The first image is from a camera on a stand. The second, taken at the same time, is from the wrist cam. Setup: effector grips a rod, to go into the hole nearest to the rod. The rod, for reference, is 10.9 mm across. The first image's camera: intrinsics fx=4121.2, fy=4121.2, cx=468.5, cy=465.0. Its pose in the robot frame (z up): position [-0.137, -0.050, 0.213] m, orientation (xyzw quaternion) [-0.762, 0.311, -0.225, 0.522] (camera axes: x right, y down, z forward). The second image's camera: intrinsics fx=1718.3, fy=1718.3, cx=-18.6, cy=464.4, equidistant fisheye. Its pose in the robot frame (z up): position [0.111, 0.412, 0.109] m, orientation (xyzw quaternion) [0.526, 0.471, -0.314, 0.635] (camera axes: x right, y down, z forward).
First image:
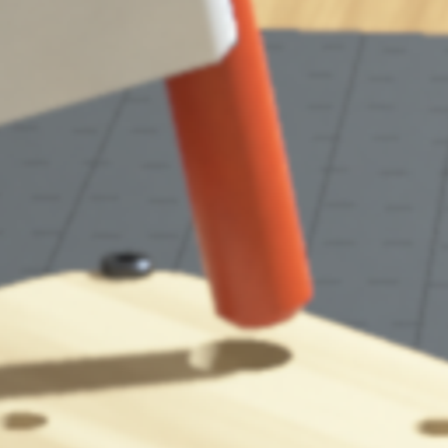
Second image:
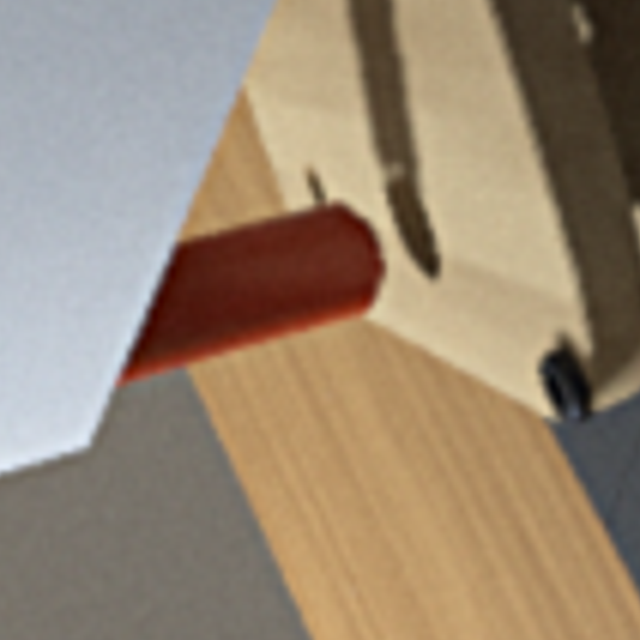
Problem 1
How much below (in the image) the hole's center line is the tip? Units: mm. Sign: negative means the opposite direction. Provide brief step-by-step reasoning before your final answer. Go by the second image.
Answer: Tip at (367, 252), hole at (410, 220)
Gap along the axis ≈ 4.3 mm
Pushed straight in, it lands at (408, 236)
Its miss has a component of 13.9 px down in the image
Scale that way ≈ 10.88 px/mm
Offset = 13.9 / 10.88 = 1.3 mm
Answer: +1.3
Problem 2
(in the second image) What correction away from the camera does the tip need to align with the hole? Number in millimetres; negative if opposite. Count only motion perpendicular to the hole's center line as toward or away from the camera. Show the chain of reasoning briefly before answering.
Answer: The second image: tip at (367, 252), hole at (410, 220)
The first image: tip at (266, 318), hole at (239, 355)
Let g be the gap along the axis, d the offset away from the second image's camera, and s the offset downward in the second image
s ≈ 1.3 mm
In the second image it looks 4.9 mm out along the axis: 0.96 g + 0.28 d = 4.9
In the first image it looks 2.8 mm across the axis (right is positive): 0.82 d + 0.57 s = 2.8
Solving: g = 4.4 mm, d = 2.5 mm
Answer: -2.5
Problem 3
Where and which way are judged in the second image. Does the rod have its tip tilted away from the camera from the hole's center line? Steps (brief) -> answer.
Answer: If it were straight, the rod would be seen about 76° from end-on
It's seen about 66° from end-on
Its back end leans 76 - 66 = 10° towards the camera, so its tip points away from the camera
Answer: yes
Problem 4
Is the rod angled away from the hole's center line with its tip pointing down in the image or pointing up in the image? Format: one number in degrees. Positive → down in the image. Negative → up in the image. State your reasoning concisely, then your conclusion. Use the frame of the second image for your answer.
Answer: Tip at (367, 252)
20 mm back along its center line: (168, 307)
If it were straight, that would be at (168, 331)
The difference has a component of 22.1 px up in the image
At about 11.14 px/mm, that's 22.1 / 11.14 = 2.0 mm
Its back end leans asin(2.0 / 20) = 6° that way, so its tip points down in the image
Answer: +6
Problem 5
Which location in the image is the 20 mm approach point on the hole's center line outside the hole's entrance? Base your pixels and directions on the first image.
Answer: (239, 178)
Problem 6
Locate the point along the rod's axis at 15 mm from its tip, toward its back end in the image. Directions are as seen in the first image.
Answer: (238, 187)
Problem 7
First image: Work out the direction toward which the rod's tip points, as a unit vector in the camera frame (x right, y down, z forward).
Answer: [0.18, 0.92, 0.35]
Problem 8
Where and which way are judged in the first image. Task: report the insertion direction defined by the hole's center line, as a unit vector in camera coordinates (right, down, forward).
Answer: [-0.02, 0.93, 0.35]
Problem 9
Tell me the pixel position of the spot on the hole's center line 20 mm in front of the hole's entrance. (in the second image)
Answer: (211, 298)
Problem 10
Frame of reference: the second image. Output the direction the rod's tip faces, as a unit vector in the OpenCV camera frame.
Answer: [0.95, -0.28, 0.17]
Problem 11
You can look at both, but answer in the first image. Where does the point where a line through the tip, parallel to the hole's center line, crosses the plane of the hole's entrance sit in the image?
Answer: (266, 356)
